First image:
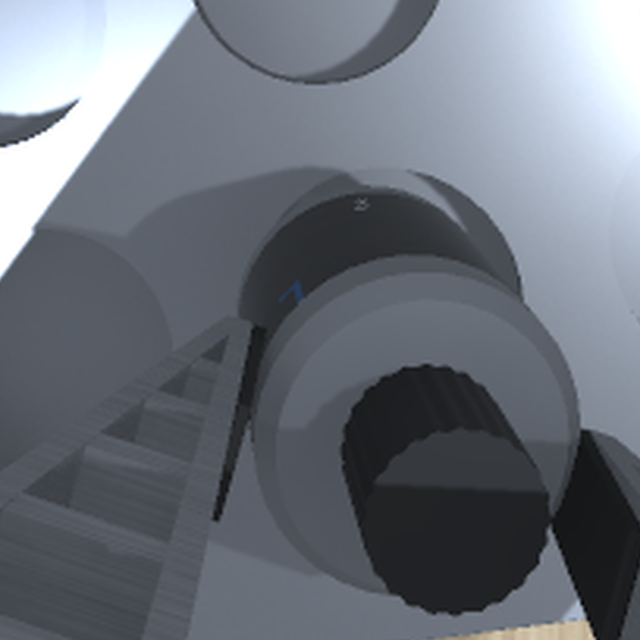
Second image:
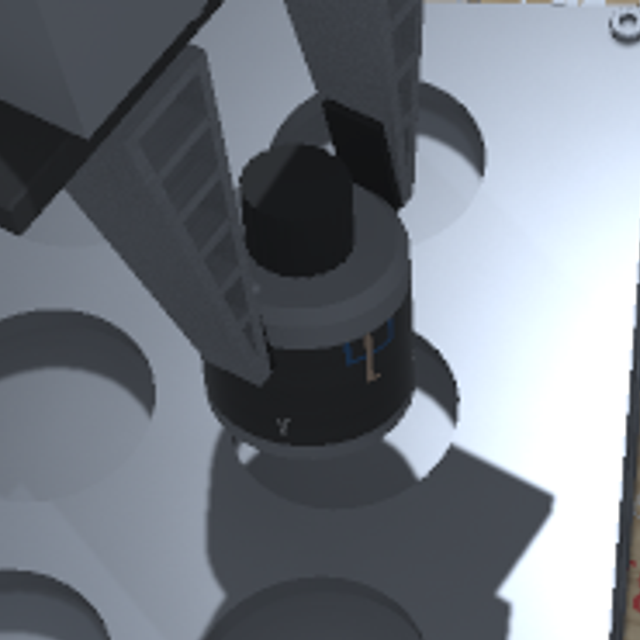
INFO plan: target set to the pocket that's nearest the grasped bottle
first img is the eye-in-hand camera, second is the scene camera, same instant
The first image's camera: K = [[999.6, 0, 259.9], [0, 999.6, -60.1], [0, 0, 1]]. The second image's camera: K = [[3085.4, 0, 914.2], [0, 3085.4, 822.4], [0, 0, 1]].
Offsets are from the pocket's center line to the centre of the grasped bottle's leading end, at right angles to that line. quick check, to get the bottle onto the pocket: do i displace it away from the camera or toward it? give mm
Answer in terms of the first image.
away from the camera, 2.8 mm
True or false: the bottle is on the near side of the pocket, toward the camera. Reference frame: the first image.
True
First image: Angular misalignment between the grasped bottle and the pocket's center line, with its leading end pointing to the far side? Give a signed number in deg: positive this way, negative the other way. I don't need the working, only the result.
-4.0
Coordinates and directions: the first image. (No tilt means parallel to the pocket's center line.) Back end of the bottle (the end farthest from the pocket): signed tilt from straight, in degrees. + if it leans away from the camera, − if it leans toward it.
4.0°
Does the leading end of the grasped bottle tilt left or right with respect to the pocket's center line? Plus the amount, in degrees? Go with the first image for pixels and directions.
11.1 deg left
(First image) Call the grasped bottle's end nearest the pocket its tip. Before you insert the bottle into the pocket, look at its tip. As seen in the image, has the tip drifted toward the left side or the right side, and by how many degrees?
The left side, 11.1 degrees
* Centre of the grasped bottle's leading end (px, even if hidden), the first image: (361, 306)
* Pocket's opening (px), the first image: (386, 302)
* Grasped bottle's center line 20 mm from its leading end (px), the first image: (394, 379)
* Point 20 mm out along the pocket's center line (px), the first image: (388, 357)
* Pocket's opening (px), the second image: (344, 410)
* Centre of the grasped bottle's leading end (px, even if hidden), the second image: (311, 390)
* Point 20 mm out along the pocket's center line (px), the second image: (323, 342)
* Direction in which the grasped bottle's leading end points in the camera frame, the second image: [-0.11, 0.58, 0.81]
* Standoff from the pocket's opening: 10.2 mm
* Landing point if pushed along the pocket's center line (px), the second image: (322, 424)
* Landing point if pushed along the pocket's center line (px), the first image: (362, 281)
